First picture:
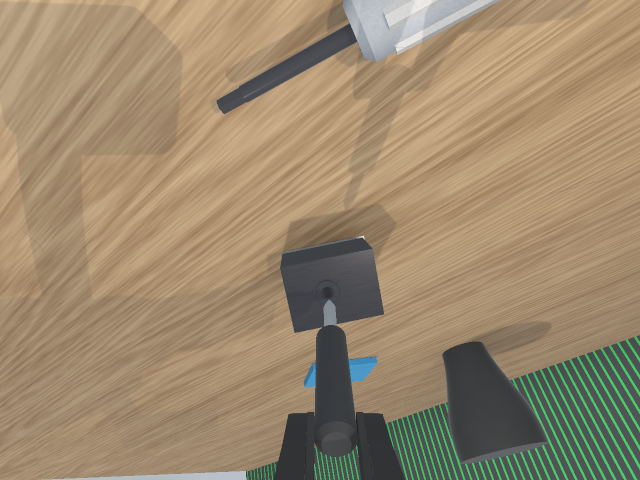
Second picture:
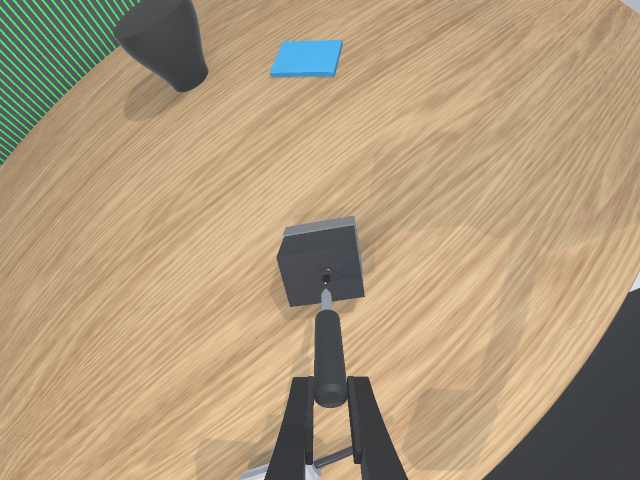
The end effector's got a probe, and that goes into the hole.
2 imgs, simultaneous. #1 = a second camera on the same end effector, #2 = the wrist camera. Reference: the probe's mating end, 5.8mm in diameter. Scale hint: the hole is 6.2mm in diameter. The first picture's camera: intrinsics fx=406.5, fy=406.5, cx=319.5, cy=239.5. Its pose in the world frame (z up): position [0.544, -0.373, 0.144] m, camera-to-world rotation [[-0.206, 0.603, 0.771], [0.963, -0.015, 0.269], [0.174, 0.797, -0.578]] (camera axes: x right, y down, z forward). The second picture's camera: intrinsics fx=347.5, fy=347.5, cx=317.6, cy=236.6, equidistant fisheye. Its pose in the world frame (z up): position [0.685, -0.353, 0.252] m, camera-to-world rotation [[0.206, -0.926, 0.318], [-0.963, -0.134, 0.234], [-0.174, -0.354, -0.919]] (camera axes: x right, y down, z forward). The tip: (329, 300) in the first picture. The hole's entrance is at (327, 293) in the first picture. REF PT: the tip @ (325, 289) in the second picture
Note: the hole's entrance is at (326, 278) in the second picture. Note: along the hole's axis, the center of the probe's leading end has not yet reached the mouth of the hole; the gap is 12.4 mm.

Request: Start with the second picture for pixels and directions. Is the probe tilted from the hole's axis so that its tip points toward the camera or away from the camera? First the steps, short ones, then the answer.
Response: Tip at (325, 289)
50 mm back along its center line: (328, 333)
If it were straight, that would be at (322, 342)
The difference has a component of 8.7 px toward the camera
At about 1.6 px/mm, that's 8.7 / 1.6 = 5.4 mm
Its back end leans asin(5.4 / 50) = 6° that way, so its tip points away from the camera
So: Away

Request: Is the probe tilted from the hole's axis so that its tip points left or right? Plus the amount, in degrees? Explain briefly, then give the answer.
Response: Tip at (325, 289)
50 mm back along its center line: (328, 333)
If it were straight, that would be at (322, 342)
The difference has a component of 5.2 px right
At about 2.09 px/mm, that's 5.2 / 2.09 = 2.5 mm
Its back end leans asin(2.5 / 50) = 3° that way, so its tip points left
So: Left, 3°
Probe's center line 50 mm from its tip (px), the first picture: (331, 354)
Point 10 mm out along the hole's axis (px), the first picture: (328, 298)
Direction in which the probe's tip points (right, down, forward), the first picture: [0.00, -0.28, 0.96]
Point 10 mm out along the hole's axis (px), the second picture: (325, 287)
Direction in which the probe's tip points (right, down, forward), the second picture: [0.00, -0.28, 0.96]
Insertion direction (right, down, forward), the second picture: [0.05, -0.38, 0.92]
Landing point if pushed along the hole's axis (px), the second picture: (326, 279)
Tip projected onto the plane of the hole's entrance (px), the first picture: (327, 292)

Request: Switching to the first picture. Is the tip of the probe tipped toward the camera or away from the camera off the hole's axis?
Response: Toward

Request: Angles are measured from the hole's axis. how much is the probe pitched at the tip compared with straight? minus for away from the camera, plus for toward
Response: +5°
